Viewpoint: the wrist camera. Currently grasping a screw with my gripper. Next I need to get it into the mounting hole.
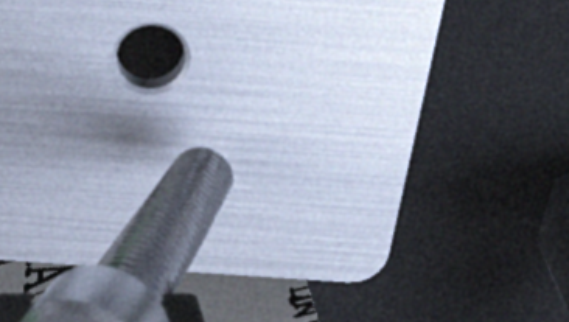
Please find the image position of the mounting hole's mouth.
[151, 59]
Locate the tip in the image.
[203, 175]
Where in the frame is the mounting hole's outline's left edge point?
[116, 64]
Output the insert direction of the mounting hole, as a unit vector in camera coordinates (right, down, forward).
[0.00, -0.39, 0.92]
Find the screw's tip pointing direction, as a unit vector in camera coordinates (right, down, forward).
[0.32, -0.25, 0.91]
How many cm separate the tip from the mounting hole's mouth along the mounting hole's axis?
1.2 cm
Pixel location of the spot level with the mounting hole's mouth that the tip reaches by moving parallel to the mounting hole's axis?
[197, 144]
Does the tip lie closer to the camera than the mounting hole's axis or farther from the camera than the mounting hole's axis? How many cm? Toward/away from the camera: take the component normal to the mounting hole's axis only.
farther, 1.9 cm
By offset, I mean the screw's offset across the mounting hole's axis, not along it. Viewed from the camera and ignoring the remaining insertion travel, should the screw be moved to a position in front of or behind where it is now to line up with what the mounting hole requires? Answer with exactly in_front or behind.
in_front
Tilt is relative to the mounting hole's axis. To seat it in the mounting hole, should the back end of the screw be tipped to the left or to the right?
right
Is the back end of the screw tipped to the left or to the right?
left
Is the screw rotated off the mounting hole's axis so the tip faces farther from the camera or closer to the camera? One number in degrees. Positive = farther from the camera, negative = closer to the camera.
11
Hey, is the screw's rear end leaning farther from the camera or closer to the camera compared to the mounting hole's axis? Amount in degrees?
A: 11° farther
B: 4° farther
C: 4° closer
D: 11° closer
D
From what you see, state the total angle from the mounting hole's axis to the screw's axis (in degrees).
20°
